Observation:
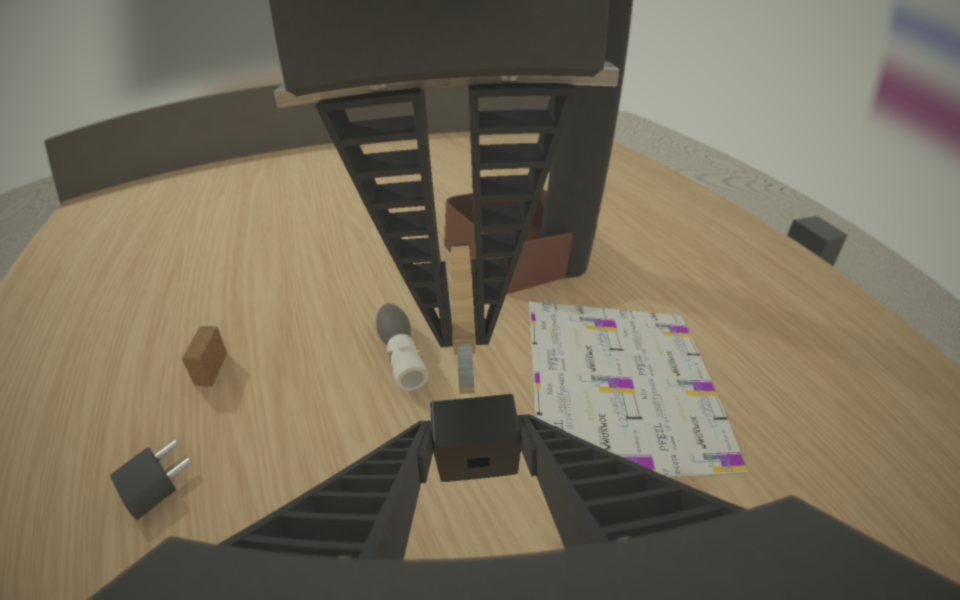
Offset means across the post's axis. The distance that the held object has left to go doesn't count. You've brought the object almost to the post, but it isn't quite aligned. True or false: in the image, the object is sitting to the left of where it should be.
False
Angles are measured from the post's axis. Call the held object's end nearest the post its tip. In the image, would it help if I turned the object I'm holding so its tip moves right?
Yes
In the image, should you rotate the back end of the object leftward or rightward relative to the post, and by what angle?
Leftward, 3°
